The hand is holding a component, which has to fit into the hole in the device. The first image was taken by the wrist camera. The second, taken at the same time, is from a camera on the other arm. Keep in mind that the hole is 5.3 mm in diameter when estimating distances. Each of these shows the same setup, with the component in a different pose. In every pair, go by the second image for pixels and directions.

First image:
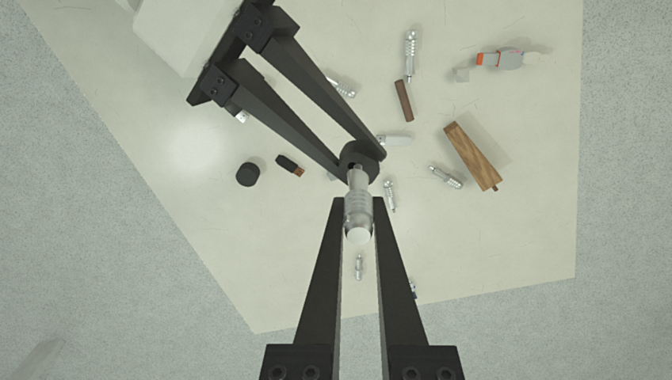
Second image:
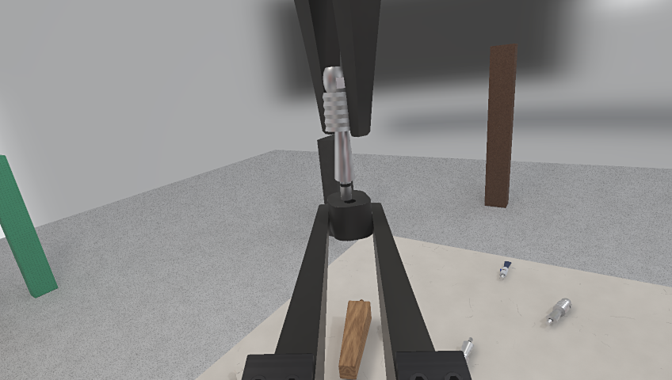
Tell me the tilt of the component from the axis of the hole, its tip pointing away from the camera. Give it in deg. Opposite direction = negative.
-0.9

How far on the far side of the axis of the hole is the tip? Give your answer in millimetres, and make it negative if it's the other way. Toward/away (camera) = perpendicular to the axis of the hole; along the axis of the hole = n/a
3

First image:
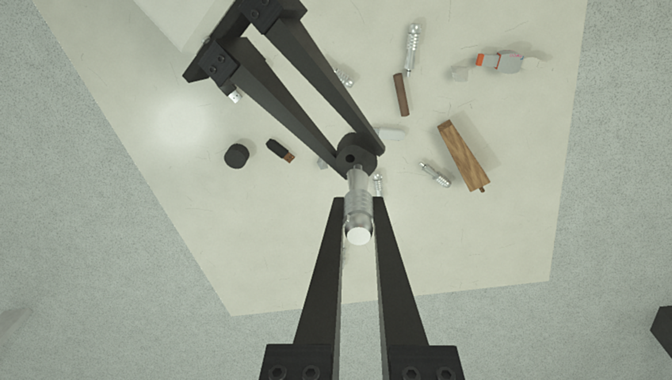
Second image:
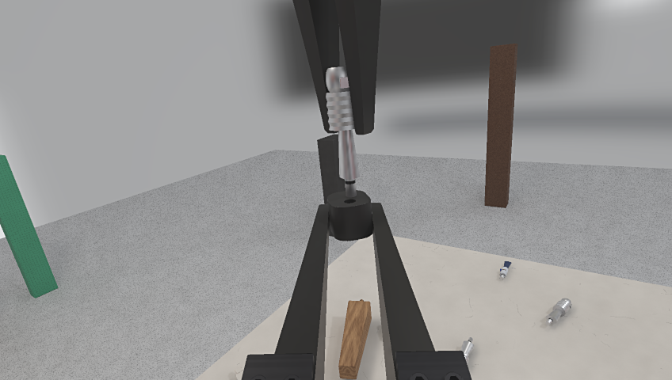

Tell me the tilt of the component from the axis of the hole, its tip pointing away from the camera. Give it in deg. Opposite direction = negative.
0.0

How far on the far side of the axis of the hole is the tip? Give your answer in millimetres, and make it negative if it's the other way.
7

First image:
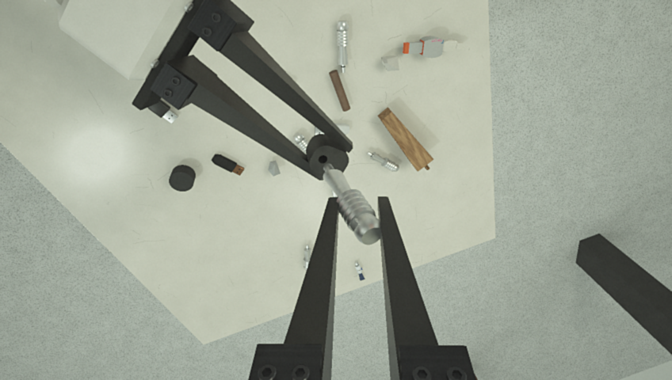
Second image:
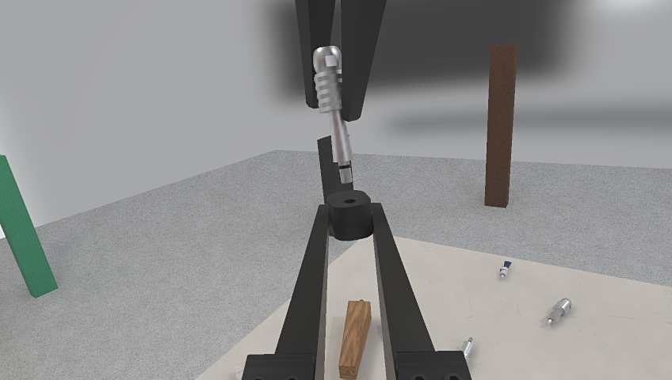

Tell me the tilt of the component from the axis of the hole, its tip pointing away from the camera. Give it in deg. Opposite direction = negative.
-9.1

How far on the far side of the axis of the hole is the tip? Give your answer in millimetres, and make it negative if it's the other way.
1

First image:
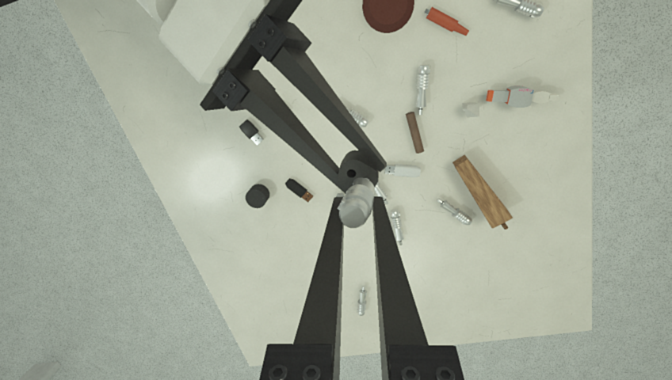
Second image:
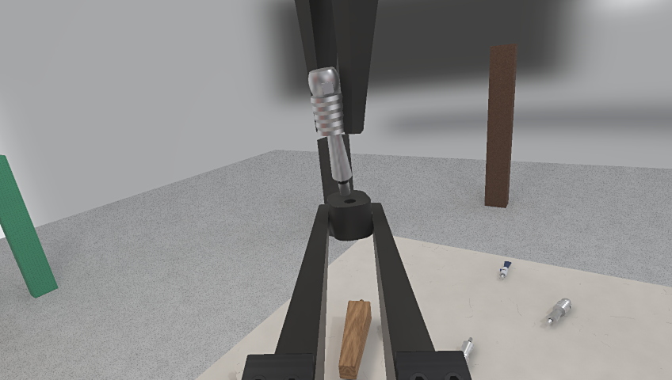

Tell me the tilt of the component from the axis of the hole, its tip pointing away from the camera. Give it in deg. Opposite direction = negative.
9.1

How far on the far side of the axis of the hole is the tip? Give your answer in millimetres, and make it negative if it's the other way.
9

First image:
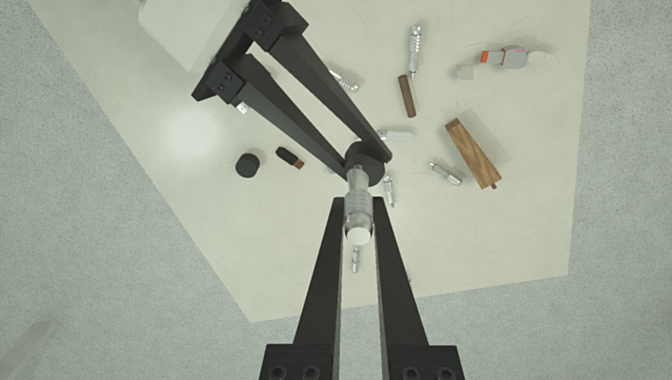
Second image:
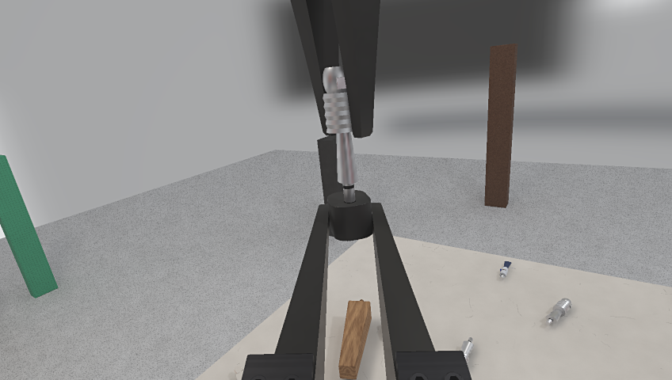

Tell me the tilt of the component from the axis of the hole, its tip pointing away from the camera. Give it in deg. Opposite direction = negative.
0.0

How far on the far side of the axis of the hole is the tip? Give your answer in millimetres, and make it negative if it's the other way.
0

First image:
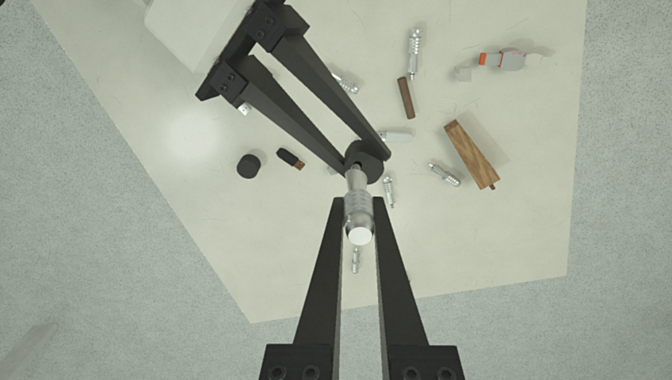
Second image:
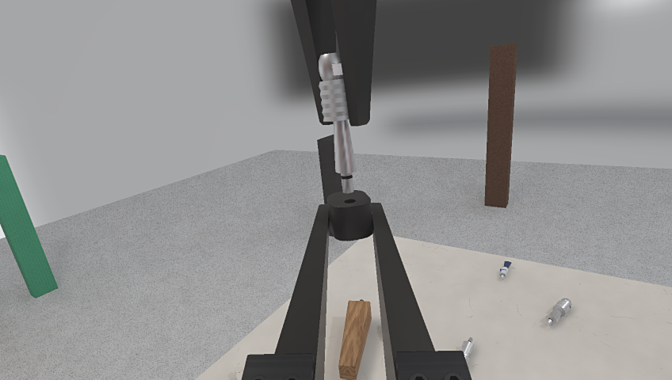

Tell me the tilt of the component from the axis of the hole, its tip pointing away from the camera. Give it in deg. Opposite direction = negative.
-1.6

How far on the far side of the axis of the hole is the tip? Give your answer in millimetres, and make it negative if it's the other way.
-2
